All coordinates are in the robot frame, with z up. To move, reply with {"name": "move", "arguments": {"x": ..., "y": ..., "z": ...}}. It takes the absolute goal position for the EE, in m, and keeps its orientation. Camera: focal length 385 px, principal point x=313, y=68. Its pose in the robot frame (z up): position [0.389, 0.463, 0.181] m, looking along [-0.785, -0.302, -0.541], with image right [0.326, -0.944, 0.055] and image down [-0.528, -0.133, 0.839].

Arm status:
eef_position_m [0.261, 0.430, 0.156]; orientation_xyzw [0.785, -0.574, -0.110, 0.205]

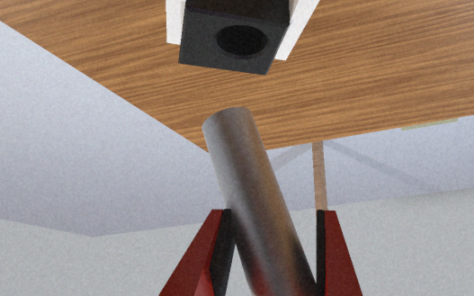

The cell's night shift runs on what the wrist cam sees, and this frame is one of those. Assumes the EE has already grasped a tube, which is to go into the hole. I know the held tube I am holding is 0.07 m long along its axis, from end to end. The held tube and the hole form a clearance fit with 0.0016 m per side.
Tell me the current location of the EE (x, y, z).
[0.261, 0.430, 0.156]
